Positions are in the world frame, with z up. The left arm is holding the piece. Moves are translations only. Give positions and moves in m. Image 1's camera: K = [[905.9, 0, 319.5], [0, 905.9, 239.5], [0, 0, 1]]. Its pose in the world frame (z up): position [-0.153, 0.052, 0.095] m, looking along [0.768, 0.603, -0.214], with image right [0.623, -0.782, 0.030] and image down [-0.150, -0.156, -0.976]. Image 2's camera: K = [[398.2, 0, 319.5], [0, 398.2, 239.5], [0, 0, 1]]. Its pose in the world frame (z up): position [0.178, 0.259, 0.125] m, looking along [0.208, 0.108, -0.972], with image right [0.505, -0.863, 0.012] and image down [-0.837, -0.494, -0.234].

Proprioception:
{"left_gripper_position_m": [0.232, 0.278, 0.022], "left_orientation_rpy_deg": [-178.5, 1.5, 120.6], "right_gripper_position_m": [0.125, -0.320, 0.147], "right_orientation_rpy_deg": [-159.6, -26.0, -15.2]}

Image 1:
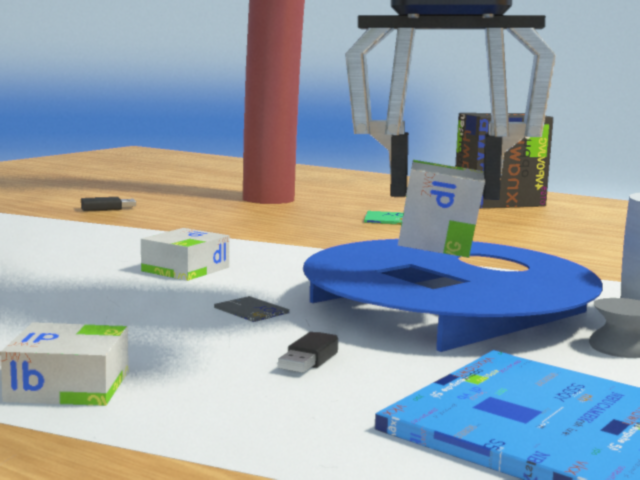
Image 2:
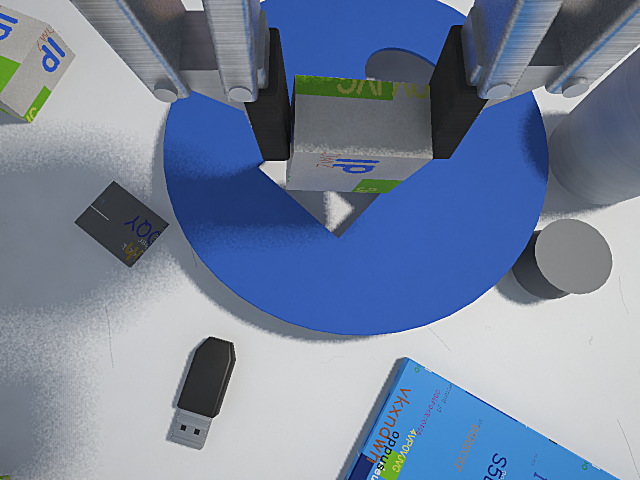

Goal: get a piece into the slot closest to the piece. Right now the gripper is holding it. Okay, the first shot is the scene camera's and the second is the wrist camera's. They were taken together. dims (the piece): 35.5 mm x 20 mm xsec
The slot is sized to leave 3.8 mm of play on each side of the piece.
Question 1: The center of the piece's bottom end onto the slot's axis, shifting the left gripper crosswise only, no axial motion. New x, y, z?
[0.231, 0.284, 0.022]
